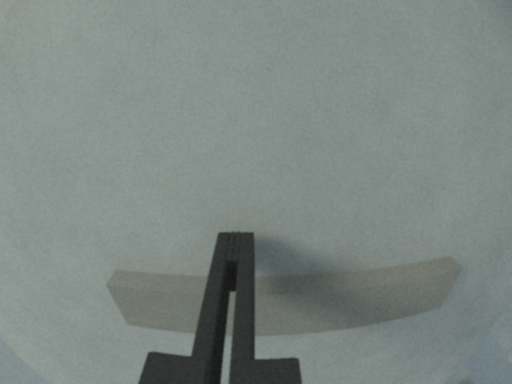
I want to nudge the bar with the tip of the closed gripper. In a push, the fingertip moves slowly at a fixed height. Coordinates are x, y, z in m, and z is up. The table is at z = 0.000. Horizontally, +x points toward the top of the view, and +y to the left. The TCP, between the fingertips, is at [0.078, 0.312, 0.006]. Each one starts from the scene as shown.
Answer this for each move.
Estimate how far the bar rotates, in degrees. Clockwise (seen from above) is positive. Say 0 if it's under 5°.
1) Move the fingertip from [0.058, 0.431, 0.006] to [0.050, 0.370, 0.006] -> 0
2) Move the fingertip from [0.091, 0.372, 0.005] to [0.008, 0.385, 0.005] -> -22
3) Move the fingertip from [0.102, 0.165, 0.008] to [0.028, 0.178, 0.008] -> 15
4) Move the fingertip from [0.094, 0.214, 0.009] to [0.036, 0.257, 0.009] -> 14
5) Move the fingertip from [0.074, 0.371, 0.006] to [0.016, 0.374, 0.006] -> -19
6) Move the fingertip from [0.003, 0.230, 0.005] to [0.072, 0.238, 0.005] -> -30
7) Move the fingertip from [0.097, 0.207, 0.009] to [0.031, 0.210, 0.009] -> 15
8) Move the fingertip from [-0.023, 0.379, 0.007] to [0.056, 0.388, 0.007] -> 18
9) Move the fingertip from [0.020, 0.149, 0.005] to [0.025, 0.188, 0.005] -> 0
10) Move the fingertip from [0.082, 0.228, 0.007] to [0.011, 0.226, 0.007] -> 26
